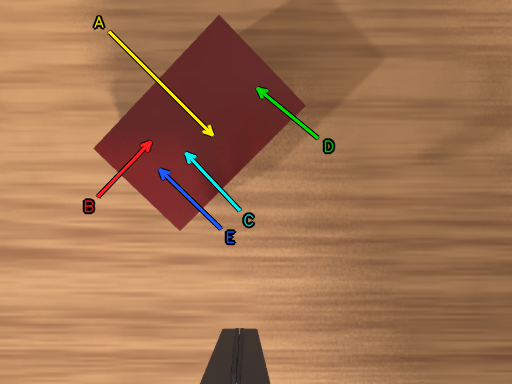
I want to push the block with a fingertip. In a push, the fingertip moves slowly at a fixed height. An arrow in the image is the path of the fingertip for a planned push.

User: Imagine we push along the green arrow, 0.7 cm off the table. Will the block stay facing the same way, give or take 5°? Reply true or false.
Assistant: false
